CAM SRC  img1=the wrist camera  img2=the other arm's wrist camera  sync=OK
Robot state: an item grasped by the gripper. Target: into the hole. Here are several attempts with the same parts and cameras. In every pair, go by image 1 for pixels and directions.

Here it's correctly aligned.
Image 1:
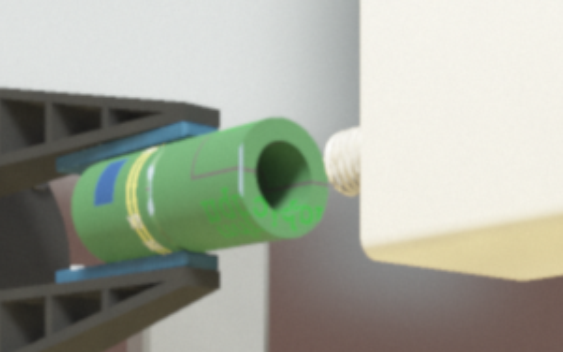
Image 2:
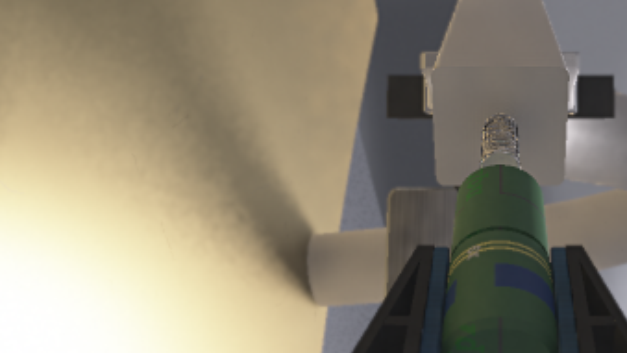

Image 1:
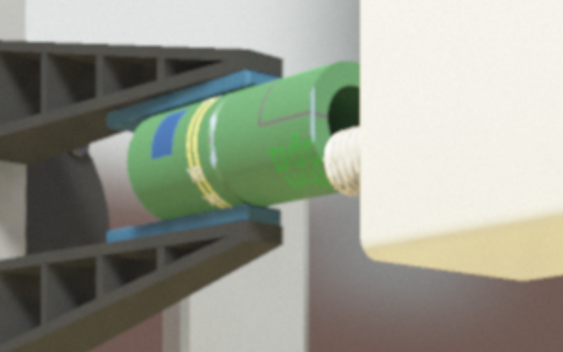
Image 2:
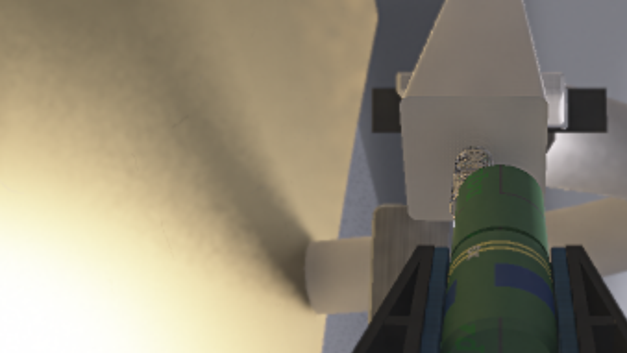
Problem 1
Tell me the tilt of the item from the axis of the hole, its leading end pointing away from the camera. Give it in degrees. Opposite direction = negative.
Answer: 0
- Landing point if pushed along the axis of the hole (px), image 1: x=345, y=164
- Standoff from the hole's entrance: 0.02 cm

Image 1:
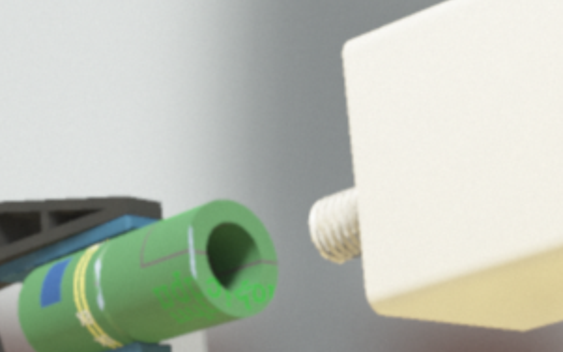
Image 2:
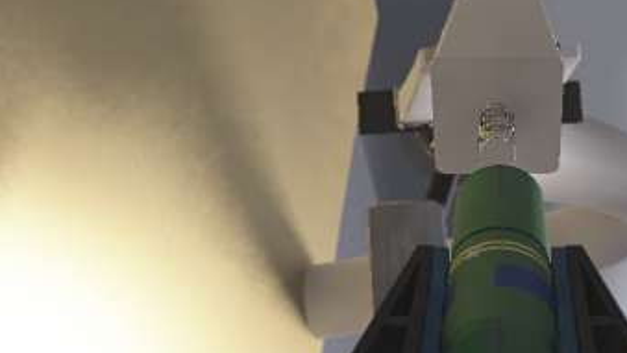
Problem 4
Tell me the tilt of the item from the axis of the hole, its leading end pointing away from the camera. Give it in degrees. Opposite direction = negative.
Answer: 0
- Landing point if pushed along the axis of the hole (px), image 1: x=235, y=263
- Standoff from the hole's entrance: 1.73 cm
